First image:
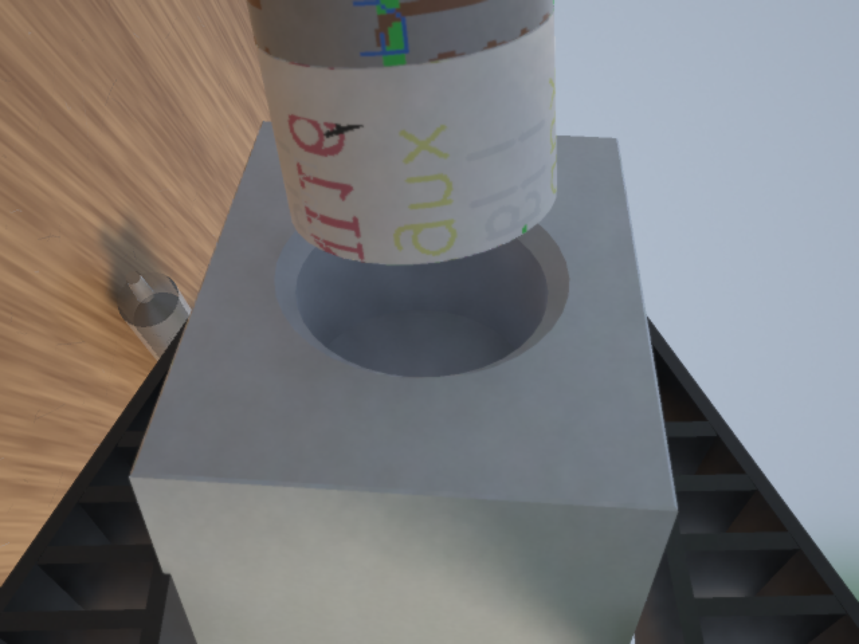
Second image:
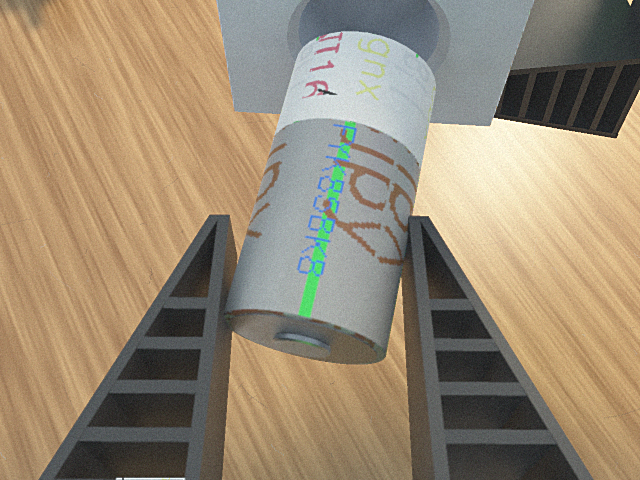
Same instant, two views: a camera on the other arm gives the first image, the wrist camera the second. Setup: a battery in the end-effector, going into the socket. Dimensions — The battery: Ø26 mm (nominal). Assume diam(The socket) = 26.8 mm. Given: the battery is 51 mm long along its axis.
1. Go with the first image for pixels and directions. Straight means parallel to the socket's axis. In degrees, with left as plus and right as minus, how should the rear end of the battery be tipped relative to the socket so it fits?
-6°
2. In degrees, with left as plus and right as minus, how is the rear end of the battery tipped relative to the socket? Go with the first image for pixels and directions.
+6°
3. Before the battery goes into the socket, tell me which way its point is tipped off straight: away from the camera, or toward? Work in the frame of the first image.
Toward
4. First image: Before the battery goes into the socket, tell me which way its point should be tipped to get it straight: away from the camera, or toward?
Away
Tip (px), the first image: x=423, y=197
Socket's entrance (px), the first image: x=422, y=270
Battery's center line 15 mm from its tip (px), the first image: x=406, y=46
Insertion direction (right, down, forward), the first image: [-0.02, 0.72, 0.69]
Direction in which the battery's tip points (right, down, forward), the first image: [0.10, 0.82, 0.57]
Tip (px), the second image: x=365, y=78
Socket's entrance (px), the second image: x=367, y=42
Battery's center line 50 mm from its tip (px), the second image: x=302, y=341
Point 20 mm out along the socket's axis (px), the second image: x=363, y=125
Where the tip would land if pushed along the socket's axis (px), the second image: x=366, y=42
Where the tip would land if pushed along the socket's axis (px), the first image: x=422, y=269
